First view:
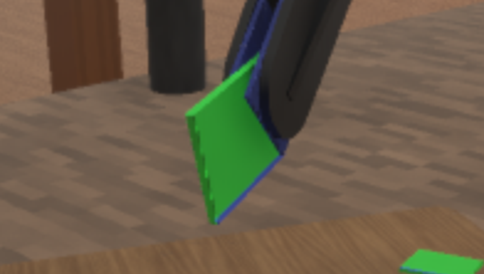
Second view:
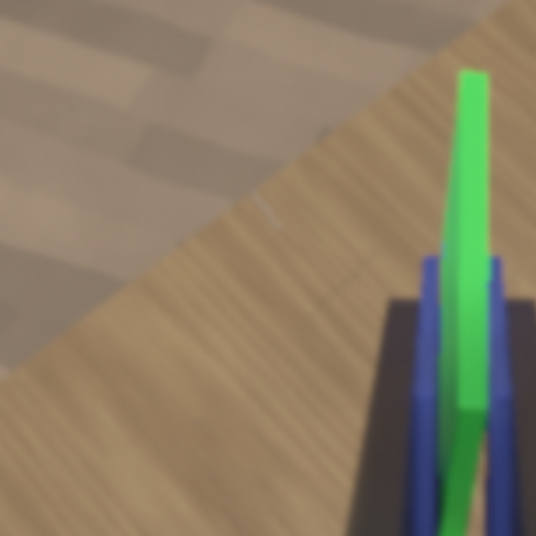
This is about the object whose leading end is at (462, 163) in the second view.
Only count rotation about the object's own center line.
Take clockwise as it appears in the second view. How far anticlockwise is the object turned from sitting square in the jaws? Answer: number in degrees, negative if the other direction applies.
-4
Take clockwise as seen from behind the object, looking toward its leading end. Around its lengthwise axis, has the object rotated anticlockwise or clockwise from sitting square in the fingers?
Clockwise
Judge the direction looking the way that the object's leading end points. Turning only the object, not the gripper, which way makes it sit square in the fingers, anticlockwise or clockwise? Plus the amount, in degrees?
Anticlockwise, 4°
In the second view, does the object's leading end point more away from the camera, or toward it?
Away
